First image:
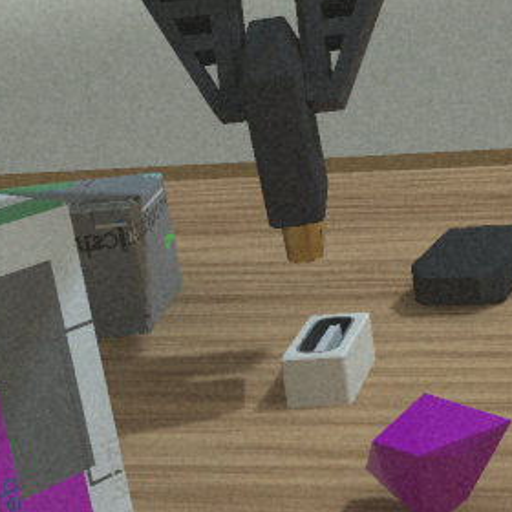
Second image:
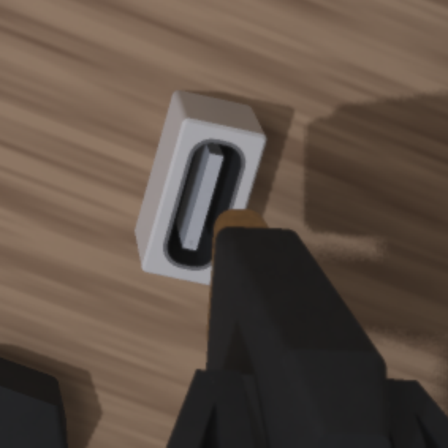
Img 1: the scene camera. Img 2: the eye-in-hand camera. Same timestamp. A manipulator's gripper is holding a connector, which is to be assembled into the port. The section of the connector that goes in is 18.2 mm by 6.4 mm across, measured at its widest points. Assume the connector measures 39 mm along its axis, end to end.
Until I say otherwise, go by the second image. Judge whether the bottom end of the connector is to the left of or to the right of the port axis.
Right

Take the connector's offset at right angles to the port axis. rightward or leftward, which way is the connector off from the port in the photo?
rightward

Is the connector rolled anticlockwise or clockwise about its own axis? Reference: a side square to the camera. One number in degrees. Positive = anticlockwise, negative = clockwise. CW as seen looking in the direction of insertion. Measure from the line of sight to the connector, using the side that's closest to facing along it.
-30.1

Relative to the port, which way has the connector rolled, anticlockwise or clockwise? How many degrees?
Anticlockwise, 9.6°

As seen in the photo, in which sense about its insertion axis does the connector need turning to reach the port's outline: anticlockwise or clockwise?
clockwise

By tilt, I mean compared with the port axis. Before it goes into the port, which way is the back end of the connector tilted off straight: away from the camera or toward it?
The back end is tilted 6.4° toward the camera.

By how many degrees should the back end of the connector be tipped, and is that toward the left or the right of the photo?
4.2°, toward the left.

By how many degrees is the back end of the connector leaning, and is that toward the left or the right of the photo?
4.2°, toward the right.
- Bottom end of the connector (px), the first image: (307, 243)
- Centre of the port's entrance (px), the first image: (326, 334)
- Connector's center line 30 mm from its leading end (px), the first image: (275, 82)
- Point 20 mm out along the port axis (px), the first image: (310, 229)
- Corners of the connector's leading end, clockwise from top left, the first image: (292, 226), (326, 221), (323, 260), (287, 265)
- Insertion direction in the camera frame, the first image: [0.11, 0.94, 0.34]
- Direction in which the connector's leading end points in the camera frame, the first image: [0.13, 0.88, 0.46]
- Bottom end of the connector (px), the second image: (235, 281)
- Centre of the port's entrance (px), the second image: (203, 205)
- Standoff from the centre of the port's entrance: 18 mm
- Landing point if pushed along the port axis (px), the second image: (209, 204)
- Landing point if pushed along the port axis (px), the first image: (321, 334)

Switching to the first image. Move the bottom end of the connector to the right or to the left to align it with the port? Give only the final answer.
Right

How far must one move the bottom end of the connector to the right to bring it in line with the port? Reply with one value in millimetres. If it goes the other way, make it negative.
1
